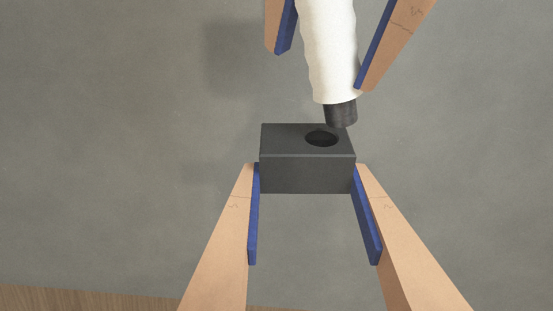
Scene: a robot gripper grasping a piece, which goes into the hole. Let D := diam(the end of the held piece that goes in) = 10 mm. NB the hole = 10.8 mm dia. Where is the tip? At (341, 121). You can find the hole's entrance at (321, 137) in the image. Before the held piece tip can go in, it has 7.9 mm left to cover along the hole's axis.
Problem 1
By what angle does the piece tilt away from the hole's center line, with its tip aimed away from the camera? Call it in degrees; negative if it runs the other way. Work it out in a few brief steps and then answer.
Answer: If it were straight, the piece would be seen about 61° from end-on
It's seen about 65° from end-on
Its back end leans 65 - 61 = 4° away from the camera, so its tip points toward the camera
Answer: -4

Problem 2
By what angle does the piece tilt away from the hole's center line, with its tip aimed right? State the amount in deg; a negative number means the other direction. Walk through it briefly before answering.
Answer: Tip at (341, 121)
30 mm back along its center line: (326, 20)
If it were straight, that would be at (356, 19)
The difference has a component of 29.4 px left
At about 3.85 px/mm, that's 29.4 / 3.85 = 7.6 mm
Its back end leans asin(7.6 / 30) = 15° that way, so its tip points right
Answer: 15

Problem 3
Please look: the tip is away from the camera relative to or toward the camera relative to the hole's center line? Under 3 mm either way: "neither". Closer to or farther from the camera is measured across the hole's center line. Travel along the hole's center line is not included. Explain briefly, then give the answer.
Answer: Tip at (341, 121), hole at (321, 137)
Gap along the axis ≈ 7.9 mm
Pushed straight in, it lands at (338, 142)
Its miss has a component of 3.1 px toward the camera
Scale that way ≈ 1.6 px/mm
Offset = 3.1 / 1.6 = 1.9 mm
Answer: neither
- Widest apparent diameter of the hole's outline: 32 px
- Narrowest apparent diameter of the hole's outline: 17 px
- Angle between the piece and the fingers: 28 degrees
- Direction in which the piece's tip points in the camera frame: [0.23, 0.85, 0.47]
